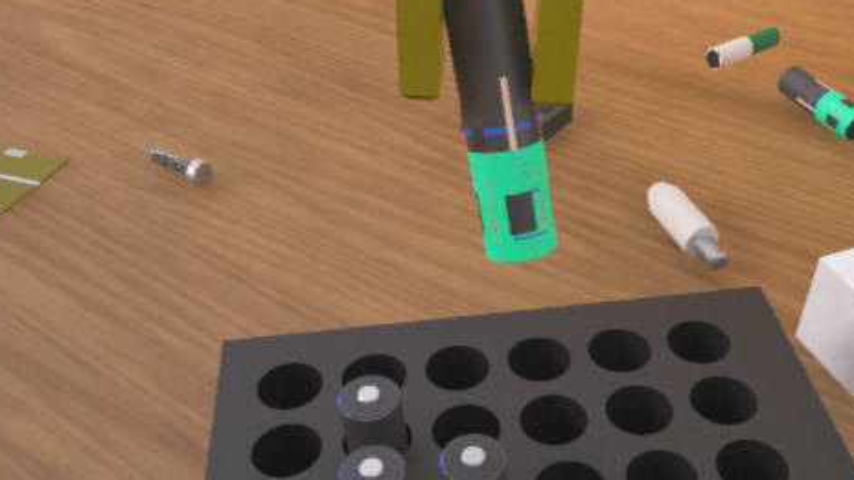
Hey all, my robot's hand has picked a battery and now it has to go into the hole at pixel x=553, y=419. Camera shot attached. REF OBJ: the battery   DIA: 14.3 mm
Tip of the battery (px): (521,250)
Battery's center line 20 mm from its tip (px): (506,151)
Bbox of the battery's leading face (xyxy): [487, 238, 557, 264]
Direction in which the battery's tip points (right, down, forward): [0.15, 0.86, 0.48]
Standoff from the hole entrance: 52.3 mm
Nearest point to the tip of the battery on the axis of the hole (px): (560,247)
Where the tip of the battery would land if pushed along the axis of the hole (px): (522,422)
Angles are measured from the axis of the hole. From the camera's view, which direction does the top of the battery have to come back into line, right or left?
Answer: Right
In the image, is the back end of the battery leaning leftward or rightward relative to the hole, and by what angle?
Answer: Leftward, 9°
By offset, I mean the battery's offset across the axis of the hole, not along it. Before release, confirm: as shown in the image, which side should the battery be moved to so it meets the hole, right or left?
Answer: Right
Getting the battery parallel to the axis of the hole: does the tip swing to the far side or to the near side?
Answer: Far side
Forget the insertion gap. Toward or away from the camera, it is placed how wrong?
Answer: Too much toward the camera
